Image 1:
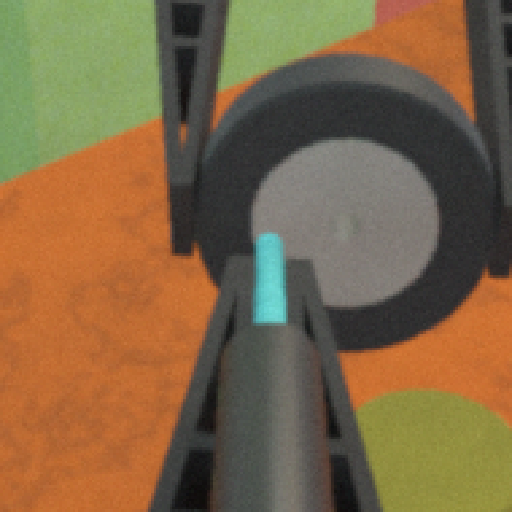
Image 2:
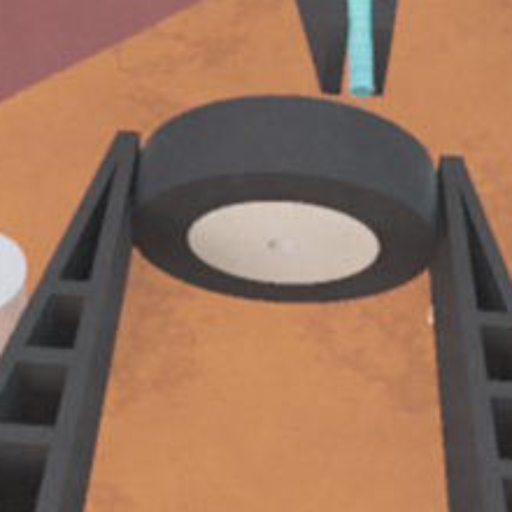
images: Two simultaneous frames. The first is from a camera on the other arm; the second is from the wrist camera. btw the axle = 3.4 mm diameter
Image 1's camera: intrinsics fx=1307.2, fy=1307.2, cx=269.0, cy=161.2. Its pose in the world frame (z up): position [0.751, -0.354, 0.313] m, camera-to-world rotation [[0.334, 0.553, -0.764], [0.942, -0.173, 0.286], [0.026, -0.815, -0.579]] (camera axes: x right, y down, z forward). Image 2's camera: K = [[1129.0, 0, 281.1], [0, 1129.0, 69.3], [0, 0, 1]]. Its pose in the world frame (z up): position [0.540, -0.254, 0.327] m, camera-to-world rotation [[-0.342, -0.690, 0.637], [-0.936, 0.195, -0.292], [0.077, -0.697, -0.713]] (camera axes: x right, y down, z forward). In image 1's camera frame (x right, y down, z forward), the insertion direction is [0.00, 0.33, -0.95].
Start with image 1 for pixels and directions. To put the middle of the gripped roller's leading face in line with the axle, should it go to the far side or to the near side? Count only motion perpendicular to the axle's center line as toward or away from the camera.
near side
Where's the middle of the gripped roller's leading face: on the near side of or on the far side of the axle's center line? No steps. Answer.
far side
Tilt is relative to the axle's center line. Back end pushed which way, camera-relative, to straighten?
Away from the camera.
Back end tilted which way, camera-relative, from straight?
Toward the camera.
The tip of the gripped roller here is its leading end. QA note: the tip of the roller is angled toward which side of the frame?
Left
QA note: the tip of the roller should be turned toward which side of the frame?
Right
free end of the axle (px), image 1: (269, 246)
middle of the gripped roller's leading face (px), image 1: (345, 226)
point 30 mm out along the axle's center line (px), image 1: (268, 165)
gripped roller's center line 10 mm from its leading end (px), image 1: (344, 193)
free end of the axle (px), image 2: (360, 91)
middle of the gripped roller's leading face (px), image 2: (287, 169)
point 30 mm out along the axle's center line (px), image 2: (365, 300)
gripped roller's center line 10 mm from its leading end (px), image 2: (283, 236)
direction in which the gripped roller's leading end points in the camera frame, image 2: [0.06, -0.83, 0.55]
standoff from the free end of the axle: 11.5 mm
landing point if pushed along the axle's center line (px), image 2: (288, 93)
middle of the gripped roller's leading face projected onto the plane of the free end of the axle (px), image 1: (350, 261)
